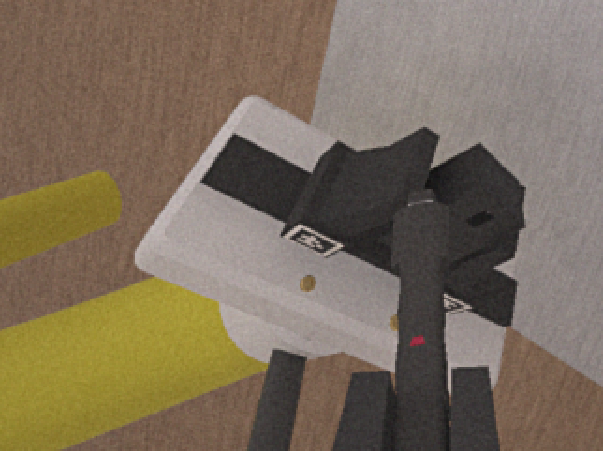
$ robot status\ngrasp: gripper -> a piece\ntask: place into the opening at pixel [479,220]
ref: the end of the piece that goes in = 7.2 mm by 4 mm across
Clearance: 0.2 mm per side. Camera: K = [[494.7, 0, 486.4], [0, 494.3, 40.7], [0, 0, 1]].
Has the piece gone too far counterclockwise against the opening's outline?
No

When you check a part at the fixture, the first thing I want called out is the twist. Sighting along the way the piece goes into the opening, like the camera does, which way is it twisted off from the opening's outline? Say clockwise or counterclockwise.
clockwise

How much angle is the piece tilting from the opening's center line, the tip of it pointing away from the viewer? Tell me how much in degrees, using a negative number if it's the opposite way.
+3

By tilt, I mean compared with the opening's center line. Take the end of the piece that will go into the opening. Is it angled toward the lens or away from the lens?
Away from the lens

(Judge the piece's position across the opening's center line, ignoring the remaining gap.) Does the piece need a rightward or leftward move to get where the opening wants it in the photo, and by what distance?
Rightward, 15.1 mm

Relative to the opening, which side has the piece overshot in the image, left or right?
Left

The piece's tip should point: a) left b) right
b

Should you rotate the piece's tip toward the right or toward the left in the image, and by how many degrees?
Toward the right, 3°

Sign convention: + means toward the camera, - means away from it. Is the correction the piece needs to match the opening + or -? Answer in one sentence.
The correction is -.

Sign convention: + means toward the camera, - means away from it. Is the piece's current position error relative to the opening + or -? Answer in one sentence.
The error is +.
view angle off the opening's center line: 54 degrees
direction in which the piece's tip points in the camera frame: [-0.11, -0.52, 0.85]
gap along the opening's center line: 5.1 mm
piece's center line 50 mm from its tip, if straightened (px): (404,445)
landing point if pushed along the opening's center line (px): (422,179)
